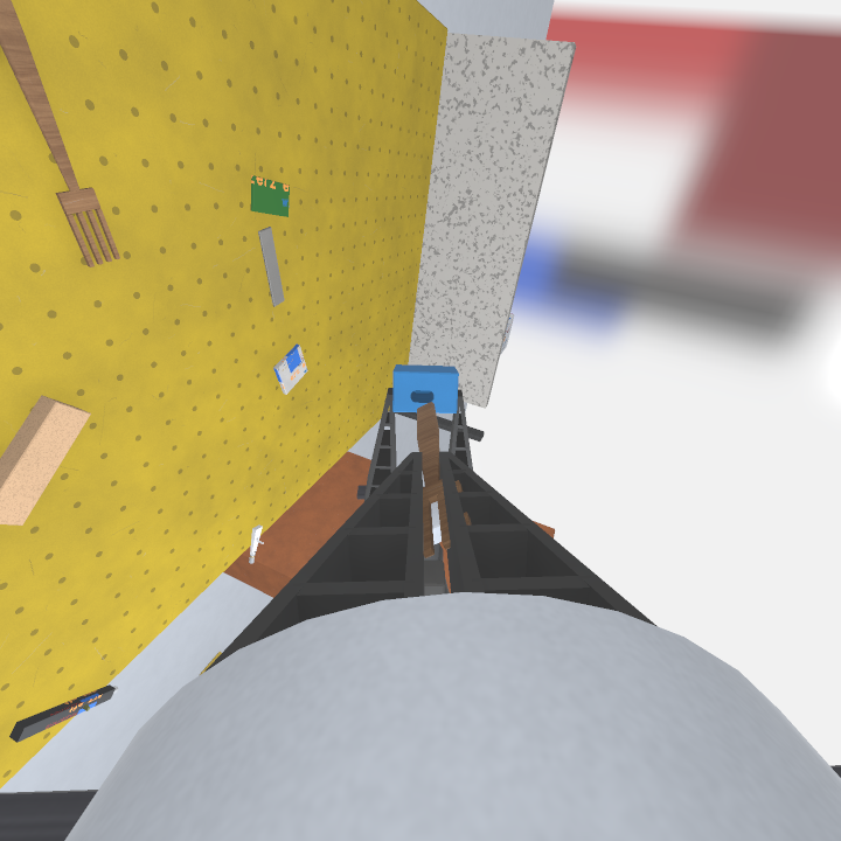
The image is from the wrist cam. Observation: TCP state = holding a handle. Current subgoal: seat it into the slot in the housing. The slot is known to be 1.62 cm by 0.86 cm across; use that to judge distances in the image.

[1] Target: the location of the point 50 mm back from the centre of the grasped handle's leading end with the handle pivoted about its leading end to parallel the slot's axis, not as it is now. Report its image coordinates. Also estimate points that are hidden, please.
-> [426, 428]

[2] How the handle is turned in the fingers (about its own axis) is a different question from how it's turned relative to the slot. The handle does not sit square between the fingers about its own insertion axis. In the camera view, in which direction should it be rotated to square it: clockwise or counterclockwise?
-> Clockwise

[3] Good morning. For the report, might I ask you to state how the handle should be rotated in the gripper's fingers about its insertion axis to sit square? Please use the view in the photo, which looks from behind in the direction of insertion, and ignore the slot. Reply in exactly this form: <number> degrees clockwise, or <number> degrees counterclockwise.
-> 24 degrees clockwise

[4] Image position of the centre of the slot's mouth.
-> [422, 396]

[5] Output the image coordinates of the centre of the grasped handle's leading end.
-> [425, 406]

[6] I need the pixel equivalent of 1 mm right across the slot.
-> 1.5

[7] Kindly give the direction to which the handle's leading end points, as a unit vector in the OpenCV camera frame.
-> [-0.02, -0.25, 0.97]

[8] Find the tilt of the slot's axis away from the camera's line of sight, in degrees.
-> 12°

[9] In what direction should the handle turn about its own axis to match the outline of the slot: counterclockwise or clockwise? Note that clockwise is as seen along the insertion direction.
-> Clockwise

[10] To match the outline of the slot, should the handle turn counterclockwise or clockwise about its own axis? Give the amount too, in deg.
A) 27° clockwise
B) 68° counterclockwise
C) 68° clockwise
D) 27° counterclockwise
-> A

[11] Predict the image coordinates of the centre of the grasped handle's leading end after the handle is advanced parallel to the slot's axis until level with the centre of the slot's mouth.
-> [424, 396]
